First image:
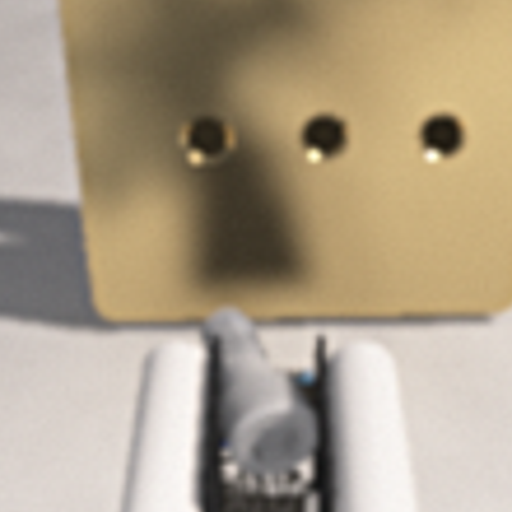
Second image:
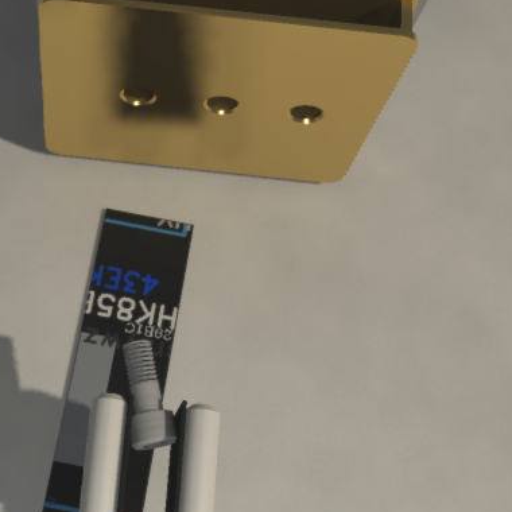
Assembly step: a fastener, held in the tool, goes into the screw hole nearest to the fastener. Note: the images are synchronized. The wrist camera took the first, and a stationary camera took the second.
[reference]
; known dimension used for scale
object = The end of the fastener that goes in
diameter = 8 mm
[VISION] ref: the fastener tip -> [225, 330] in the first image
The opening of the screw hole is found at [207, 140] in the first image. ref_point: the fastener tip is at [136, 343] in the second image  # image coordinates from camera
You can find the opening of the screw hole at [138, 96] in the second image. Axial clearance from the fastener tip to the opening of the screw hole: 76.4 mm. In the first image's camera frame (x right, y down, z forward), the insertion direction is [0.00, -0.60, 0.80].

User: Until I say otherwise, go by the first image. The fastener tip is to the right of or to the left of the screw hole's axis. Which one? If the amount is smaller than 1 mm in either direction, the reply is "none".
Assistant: Right
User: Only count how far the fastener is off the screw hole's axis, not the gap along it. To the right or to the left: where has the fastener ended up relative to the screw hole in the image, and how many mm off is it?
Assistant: To the right, 6.4 mm
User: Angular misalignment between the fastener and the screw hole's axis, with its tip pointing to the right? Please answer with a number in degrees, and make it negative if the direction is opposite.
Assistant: -16
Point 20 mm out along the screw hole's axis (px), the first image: [202, 179]
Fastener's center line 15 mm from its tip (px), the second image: [146, 397]
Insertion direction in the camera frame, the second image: [0.10, -0.92, 0.37]
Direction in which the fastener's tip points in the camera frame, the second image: [-0.17, -0.92, 0.34]
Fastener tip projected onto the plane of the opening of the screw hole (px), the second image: [160, 97]
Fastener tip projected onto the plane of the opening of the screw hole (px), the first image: [238, 134]
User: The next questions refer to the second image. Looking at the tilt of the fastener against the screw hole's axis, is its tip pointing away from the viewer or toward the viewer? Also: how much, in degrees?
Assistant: 1° toward
